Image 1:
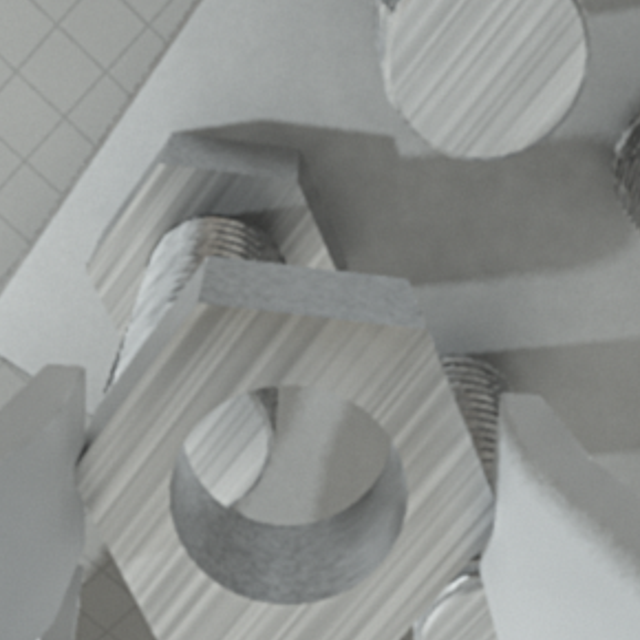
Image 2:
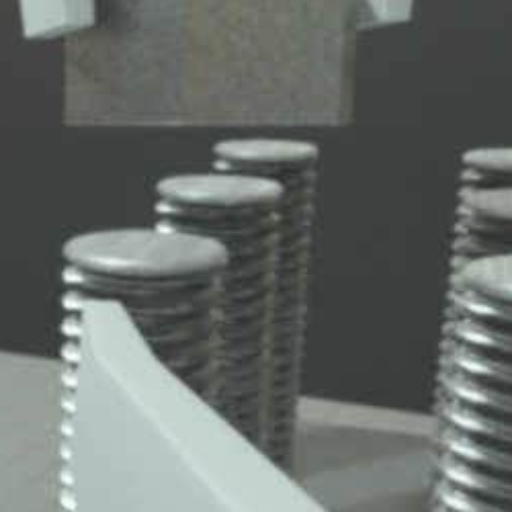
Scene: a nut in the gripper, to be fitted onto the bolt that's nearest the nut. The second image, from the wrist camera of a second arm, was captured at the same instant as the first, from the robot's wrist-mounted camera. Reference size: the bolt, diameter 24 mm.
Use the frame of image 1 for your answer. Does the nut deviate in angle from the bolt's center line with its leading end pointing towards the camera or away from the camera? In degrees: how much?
away, 6 deg

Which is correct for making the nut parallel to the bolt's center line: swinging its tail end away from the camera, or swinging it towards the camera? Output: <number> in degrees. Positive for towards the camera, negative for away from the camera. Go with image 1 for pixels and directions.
-6

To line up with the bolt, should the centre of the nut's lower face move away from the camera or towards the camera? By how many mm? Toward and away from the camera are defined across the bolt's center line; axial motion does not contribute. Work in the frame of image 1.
away, 11.4 mm

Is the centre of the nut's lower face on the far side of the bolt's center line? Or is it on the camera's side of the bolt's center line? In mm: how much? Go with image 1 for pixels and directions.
camera's side, 11.4 mm

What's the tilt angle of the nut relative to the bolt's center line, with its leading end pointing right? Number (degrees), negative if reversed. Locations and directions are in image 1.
-1

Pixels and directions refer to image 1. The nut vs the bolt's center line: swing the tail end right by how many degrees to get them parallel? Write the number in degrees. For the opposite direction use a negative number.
-1
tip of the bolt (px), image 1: (183, 441)
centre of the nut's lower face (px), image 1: (287, 429)
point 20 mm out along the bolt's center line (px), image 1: (166, 518)
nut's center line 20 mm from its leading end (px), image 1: (288, 497)
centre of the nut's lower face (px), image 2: (210, 124)
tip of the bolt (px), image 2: (145, 245)
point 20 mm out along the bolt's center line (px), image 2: (150, 101)
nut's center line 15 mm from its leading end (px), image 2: (214, 19)
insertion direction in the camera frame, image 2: [0.01, 0.95, 0.31]
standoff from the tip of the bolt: 15.4 mm
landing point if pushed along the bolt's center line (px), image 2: (205, 227)
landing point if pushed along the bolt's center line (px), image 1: (291, 375)
